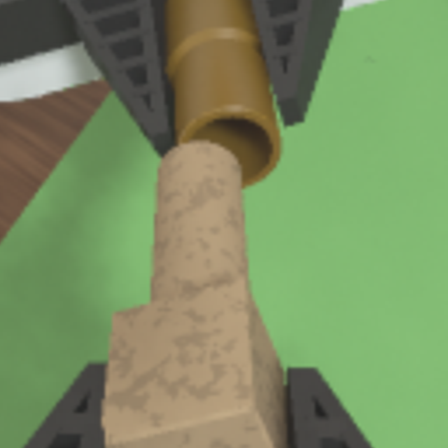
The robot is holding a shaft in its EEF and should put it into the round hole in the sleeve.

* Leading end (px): (199, 176)
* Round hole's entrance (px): (229, 151)
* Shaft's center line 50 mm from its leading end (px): (201, 398)
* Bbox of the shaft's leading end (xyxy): [157, 141, 240, 209]
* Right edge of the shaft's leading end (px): (241, 173)
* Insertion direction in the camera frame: [-0.06, -0.54, 0.84]
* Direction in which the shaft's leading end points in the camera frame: [-0.02, -0.49, 0.87]
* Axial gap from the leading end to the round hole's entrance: 0.004 m
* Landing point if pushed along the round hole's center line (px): (198, 161)
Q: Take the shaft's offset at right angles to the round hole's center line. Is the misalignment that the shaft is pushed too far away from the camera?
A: Yes
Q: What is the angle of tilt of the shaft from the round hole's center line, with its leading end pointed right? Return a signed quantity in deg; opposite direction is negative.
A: 2.0
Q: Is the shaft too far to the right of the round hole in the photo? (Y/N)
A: N
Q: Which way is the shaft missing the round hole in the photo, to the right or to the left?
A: It's missing it to the left.
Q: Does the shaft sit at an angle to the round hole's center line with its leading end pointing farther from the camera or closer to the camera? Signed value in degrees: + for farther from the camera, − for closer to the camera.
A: 3.6
